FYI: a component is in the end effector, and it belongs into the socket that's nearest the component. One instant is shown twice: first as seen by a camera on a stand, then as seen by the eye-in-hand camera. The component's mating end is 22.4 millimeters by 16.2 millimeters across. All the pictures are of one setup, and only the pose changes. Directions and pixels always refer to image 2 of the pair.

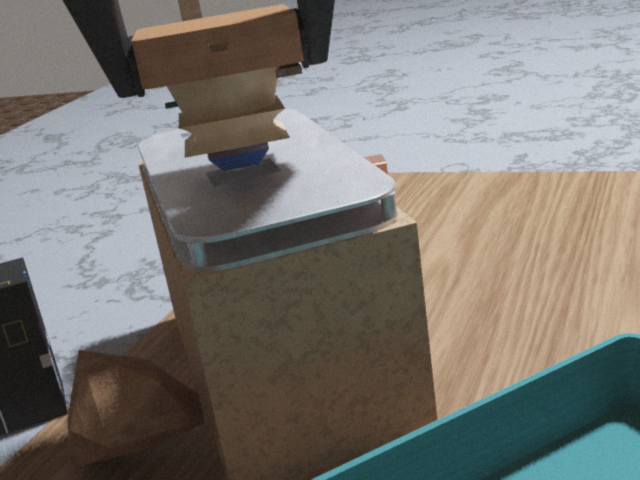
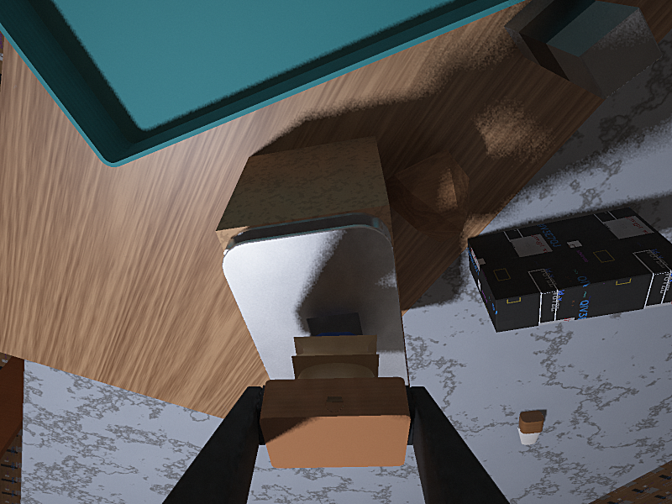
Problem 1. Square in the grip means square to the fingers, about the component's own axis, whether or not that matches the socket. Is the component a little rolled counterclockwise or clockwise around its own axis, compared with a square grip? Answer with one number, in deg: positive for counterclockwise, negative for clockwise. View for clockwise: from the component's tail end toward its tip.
2.0
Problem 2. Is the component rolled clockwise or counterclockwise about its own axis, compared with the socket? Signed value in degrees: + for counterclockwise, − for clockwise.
-8.1
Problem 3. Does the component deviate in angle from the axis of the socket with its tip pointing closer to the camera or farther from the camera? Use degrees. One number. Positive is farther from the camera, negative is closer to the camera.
-1.4
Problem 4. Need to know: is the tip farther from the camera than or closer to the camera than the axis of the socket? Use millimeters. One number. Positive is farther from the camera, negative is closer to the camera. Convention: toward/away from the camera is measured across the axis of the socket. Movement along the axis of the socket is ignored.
5
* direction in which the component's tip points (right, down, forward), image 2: [0.00, -0.61, 0.79]

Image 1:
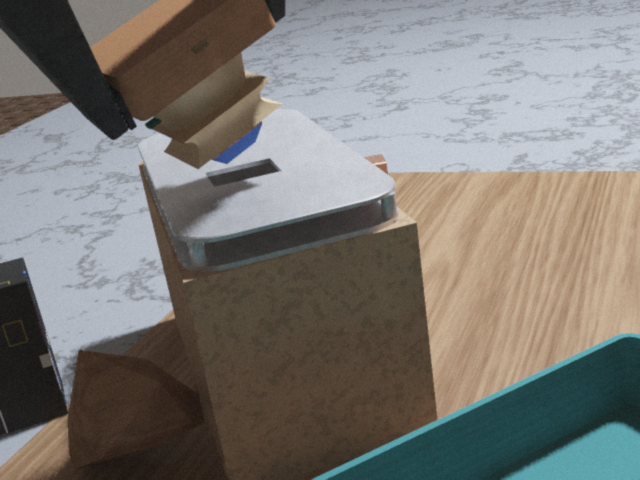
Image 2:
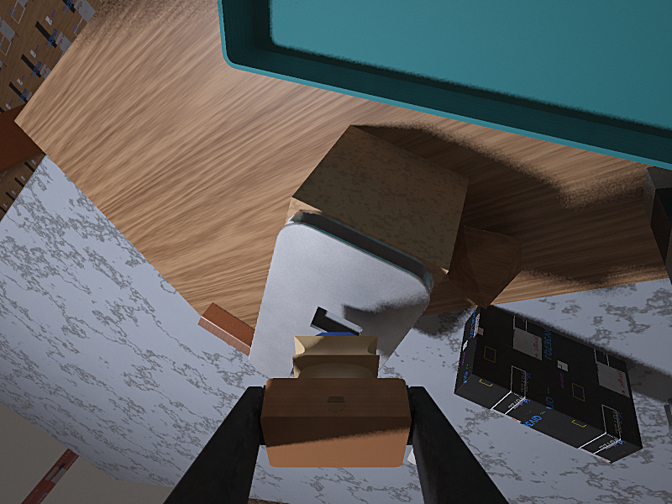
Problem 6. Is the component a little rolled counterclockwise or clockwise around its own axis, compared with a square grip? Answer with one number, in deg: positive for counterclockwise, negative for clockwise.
0.0
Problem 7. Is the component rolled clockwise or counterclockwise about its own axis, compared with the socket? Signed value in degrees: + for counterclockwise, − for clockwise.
17.0
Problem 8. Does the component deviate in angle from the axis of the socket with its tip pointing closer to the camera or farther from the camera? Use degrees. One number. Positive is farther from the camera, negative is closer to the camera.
9.1
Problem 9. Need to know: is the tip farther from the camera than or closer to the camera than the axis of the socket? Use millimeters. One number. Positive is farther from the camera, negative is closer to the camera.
-6
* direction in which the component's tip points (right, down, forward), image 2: [0.00, -0.61, 0.79]

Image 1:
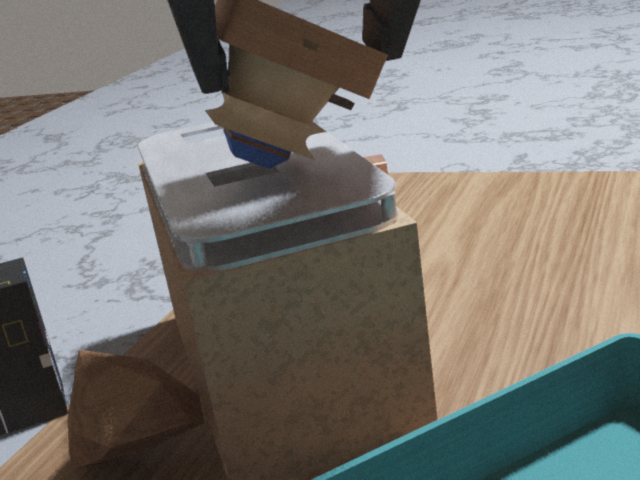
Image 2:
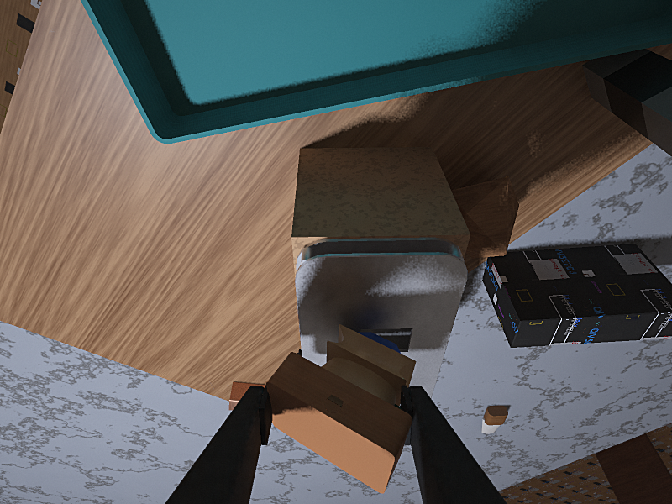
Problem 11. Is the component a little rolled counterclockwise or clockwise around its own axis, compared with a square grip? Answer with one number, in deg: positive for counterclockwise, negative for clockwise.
-2.1
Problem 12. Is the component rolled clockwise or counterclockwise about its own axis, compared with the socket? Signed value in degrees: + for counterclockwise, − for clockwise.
-2.0
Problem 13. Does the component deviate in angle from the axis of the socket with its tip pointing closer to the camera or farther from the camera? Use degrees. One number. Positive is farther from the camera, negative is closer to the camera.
5.8
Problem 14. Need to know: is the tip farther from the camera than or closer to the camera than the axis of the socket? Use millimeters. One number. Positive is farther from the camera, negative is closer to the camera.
-5
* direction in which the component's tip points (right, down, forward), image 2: [0.50, -0.56, 0.65]

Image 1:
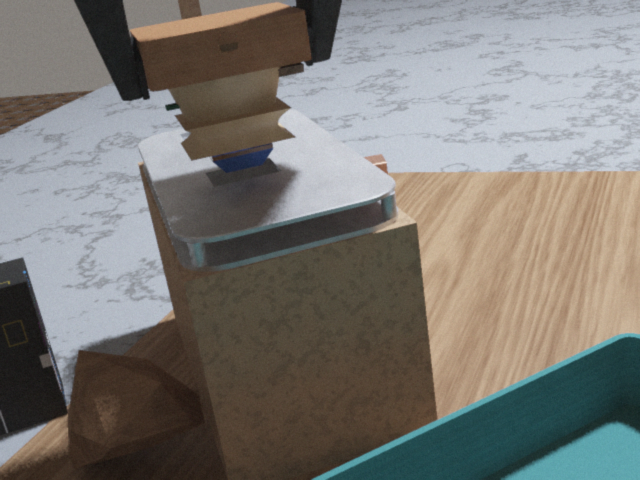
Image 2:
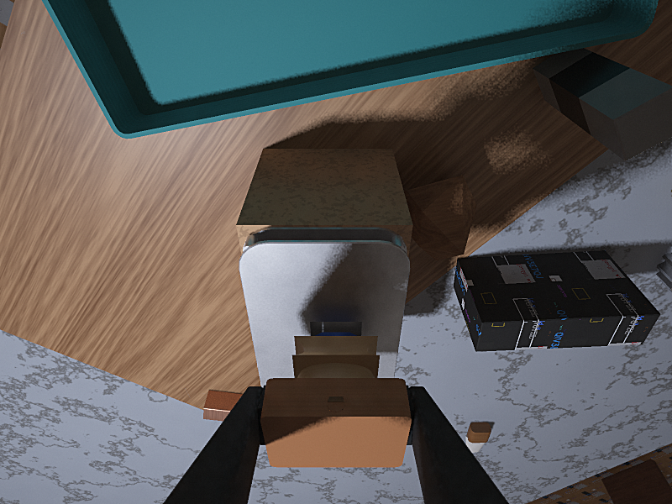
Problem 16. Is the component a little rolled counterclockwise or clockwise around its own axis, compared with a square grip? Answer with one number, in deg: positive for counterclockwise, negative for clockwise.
0.0
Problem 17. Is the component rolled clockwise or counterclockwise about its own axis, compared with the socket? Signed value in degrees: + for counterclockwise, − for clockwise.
0.0
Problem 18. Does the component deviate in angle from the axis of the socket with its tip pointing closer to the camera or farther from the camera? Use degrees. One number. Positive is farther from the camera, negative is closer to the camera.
0.0
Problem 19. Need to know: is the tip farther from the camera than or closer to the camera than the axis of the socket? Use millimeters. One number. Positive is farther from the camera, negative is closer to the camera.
0
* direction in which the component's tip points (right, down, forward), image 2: [0.00, -0.61, 0.79]
